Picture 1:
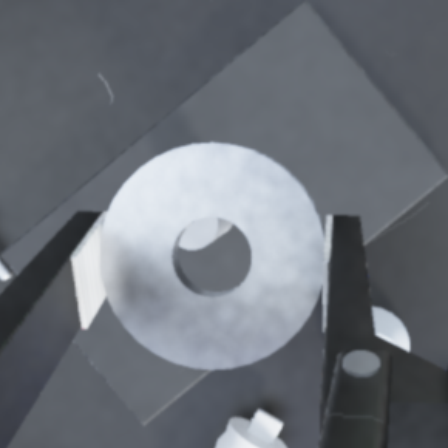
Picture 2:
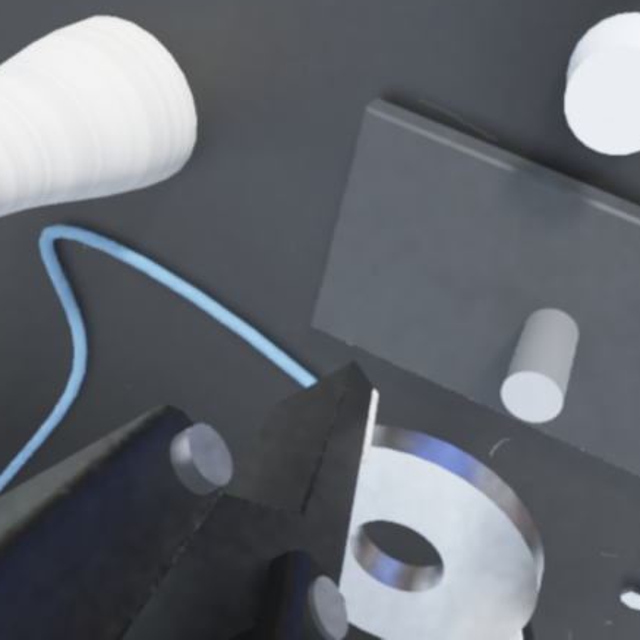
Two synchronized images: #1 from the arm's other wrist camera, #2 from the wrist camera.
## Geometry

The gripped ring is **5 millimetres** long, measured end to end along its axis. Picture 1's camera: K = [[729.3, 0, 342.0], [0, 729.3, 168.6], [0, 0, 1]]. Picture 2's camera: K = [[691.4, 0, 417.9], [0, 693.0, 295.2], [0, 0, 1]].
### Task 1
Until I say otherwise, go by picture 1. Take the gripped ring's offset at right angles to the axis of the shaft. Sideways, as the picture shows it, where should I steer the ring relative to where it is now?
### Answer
Further left
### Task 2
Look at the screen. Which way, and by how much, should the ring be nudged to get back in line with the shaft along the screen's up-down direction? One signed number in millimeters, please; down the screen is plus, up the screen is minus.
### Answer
+0.7 mm
